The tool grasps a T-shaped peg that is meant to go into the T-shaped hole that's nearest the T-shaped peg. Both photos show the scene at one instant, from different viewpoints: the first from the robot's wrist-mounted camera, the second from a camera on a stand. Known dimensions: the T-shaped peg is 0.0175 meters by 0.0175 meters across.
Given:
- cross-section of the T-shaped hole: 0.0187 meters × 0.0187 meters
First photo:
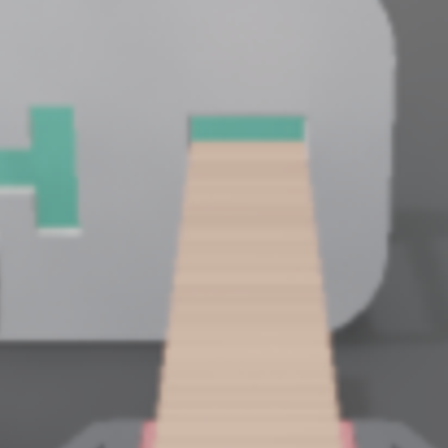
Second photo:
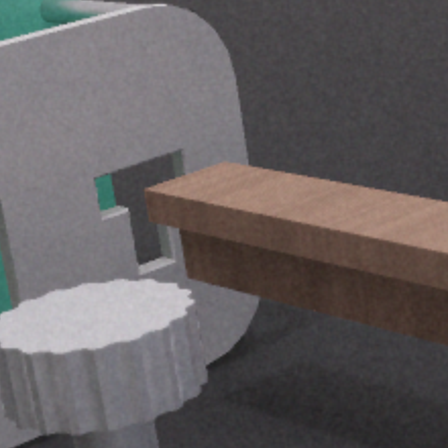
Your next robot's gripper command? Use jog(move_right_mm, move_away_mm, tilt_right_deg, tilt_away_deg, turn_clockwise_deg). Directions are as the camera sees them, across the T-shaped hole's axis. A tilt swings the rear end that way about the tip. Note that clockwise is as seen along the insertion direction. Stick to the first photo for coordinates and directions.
jog(0.0, 0.3, 0, 0, 0)
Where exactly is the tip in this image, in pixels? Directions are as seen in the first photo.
[247, 195]
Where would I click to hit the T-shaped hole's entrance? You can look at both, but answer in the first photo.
[247, 171]
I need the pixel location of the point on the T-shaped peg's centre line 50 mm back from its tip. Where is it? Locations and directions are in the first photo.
[247, 327]
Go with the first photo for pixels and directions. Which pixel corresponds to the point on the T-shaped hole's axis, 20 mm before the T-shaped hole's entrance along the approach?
[247, 212]
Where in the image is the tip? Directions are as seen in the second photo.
[193, 224]
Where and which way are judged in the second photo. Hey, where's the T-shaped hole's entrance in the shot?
[149, 216]
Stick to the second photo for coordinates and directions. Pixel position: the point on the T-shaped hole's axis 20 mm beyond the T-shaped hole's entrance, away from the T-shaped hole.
[219, 231]
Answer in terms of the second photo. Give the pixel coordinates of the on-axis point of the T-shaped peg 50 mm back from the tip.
[393, 269]
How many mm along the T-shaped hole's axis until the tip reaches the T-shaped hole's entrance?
13 mm
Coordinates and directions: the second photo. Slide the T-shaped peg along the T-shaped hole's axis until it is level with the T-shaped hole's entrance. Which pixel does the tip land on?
[148, 214]
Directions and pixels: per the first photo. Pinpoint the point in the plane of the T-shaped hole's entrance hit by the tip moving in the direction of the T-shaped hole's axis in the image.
[247, 169]
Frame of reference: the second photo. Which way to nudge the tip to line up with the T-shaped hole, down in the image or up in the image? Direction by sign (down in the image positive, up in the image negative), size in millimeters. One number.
0
